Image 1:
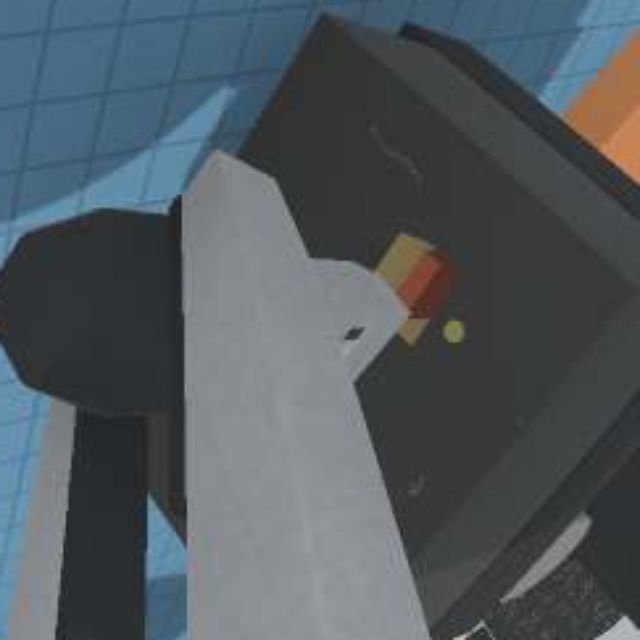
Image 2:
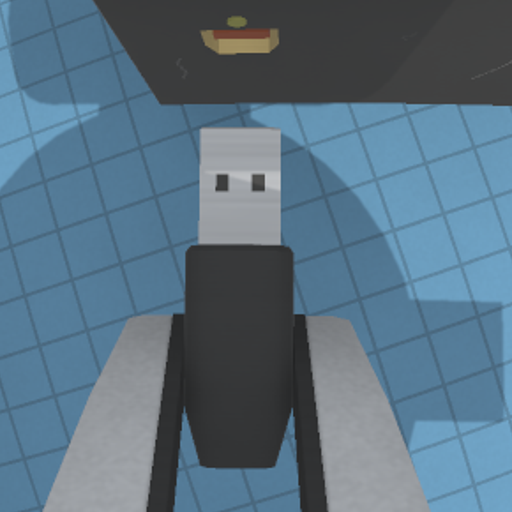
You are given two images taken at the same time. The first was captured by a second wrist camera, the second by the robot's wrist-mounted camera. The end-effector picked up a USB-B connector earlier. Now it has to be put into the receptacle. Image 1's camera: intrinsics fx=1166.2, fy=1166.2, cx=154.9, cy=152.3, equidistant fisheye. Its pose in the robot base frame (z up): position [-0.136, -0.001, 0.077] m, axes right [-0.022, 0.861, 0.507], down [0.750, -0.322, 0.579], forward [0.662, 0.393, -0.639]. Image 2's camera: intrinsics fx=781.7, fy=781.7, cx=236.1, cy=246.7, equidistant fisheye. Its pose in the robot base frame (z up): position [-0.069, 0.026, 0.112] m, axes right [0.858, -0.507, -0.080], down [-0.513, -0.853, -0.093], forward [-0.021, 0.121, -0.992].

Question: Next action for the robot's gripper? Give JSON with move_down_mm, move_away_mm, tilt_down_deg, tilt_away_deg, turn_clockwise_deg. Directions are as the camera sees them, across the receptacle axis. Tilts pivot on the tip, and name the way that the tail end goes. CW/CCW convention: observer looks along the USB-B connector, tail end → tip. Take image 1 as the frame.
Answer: {"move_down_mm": -3.0, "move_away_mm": 3.1, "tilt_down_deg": 0, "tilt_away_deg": 0, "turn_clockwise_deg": -4}
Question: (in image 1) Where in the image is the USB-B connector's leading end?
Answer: (358, 316)
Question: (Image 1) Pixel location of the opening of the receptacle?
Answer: (409, 283)
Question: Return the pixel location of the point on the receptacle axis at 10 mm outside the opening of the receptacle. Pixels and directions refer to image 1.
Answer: (344, 280)
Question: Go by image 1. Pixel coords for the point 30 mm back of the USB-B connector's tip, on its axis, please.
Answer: (75, 311)
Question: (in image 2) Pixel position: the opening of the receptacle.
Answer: (241, 41)
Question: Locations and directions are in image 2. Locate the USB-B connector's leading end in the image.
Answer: (240, 135)
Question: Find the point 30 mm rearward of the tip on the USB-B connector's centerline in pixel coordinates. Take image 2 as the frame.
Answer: (238, 426)
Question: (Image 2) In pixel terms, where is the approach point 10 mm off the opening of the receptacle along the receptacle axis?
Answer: (240, 126)
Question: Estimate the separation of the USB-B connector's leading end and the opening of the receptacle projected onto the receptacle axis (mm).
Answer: 12.0 mm
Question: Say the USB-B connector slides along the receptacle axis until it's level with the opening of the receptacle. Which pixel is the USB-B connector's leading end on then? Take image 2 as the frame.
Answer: (241, 28)
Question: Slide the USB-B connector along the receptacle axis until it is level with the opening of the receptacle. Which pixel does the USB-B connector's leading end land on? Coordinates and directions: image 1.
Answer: (437, 317)
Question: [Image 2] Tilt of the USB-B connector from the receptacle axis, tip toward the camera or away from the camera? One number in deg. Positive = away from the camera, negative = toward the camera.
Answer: 0
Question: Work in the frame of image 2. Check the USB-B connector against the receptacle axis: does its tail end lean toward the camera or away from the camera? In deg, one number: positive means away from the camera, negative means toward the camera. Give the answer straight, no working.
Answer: 0
